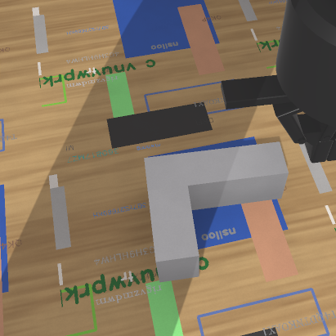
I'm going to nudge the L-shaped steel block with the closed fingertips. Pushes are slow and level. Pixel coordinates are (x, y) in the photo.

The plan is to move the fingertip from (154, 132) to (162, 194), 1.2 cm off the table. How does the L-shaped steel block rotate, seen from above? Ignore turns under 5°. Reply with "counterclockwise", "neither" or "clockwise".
counterclockwise
